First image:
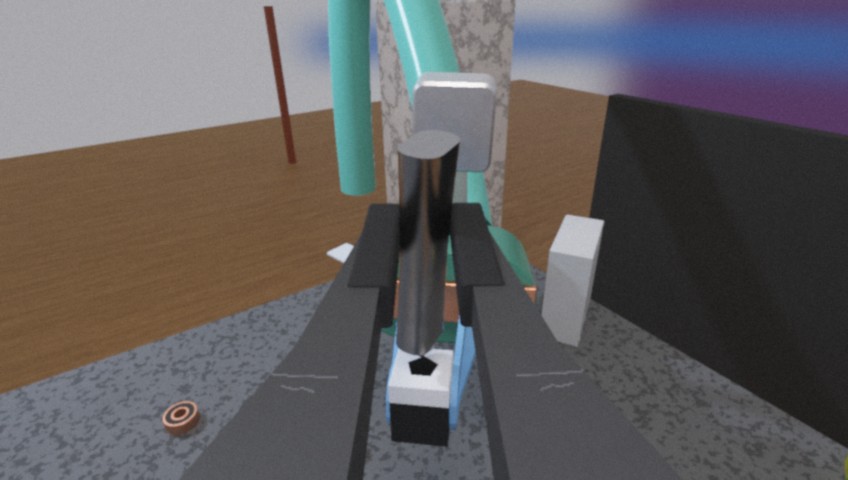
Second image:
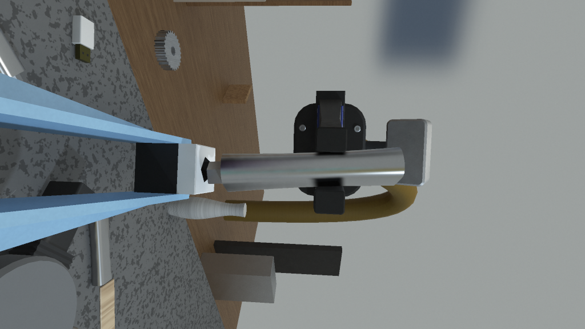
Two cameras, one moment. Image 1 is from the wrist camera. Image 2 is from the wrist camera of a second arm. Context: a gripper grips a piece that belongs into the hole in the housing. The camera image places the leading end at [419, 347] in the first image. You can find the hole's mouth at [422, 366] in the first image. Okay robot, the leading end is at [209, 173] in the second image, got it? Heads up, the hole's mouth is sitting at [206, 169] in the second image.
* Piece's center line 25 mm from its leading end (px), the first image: [422, 288]
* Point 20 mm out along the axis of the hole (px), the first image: [421, 314]
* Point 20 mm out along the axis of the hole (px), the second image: [255, 171]
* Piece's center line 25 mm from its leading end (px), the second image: [275, 171]
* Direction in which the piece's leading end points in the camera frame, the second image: [-1.00, 0.04, -0.02]
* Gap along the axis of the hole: 3.5 mm
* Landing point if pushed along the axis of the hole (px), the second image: [200, 173]
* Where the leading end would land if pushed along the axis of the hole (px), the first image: [419, 355]

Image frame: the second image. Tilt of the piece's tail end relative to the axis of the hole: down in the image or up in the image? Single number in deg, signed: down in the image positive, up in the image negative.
-4

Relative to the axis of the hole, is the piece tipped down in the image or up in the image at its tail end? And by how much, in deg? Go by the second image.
4 degrees up

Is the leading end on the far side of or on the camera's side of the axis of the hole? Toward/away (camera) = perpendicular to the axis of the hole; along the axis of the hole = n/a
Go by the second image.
Camera's side

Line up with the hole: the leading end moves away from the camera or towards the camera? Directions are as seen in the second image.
Away

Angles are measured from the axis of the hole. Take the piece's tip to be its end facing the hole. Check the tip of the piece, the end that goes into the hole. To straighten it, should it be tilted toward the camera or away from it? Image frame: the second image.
Away from it

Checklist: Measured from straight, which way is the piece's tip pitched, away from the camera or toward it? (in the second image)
The tip is pitched 8° toward the camera.

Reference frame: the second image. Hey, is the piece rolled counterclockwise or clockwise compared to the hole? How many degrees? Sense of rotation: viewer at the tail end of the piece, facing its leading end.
19 degrees clockwise

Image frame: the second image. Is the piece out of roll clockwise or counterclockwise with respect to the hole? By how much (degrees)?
19 degrees clockwise

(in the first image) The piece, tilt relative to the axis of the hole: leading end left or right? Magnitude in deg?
3 degrees left

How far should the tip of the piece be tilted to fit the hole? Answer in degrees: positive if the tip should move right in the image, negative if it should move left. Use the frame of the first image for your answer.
+3°
